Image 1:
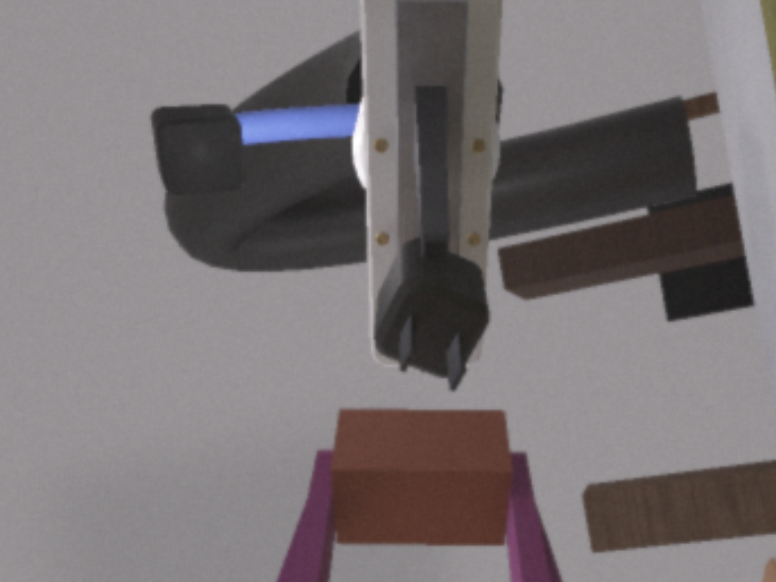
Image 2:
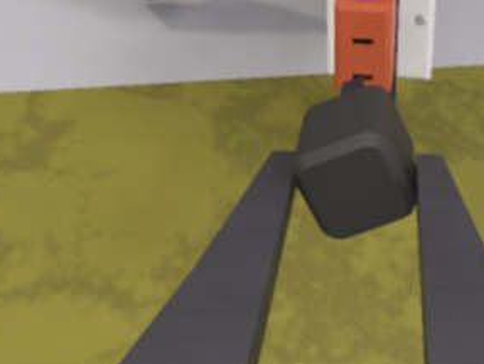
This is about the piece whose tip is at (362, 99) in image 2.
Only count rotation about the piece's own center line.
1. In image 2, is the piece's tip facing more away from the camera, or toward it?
away
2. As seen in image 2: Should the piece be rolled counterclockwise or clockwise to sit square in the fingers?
clockwise
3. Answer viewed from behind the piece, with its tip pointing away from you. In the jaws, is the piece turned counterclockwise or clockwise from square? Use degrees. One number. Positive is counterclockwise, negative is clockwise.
24
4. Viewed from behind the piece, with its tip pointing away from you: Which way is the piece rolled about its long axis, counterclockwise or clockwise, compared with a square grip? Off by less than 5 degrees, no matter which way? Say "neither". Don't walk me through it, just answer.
counterclockwise
